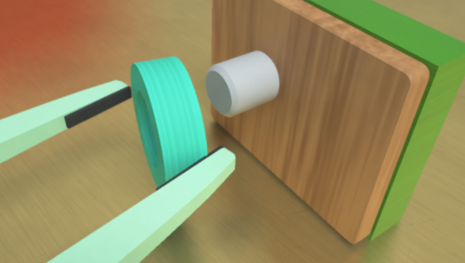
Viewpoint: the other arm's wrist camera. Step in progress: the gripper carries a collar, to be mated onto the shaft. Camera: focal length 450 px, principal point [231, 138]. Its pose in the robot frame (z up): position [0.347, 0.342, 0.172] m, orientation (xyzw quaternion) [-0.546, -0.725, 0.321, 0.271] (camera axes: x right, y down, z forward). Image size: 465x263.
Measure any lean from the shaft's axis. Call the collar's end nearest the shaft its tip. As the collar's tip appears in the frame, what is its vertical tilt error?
Tip tilted down

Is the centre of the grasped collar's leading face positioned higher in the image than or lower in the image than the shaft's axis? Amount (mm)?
Lower, 6.5 mm

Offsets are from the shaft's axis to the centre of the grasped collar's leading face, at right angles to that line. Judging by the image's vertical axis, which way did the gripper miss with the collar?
Down

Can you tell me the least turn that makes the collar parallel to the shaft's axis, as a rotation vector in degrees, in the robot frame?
[0, 0, 14]

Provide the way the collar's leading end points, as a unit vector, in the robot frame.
[-0.60, 0.80, 0.01]

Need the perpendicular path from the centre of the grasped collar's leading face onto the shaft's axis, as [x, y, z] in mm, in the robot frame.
[-2.1, -2.5, 5.8]

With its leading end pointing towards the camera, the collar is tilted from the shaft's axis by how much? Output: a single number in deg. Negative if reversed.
11

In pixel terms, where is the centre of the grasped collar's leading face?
[186, 120]

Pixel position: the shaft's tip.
[218, 92]

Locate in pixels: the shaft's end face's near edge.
[228, 88]

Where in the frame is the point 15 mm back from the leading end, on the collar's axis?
[152, 128]

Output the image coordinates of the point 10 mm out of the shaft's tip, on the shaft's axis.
[199, 99]

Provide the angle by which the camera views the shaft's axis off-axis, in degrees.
61 degrees

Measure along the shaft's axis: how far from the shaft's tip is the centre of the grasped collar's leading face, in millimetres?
19.1 mm

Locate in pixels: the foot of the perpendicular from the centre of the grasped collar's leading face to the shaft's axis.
[181, 106]

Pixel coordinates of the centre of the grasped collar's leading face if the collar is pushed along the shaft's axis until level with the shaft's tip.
[222, 106]
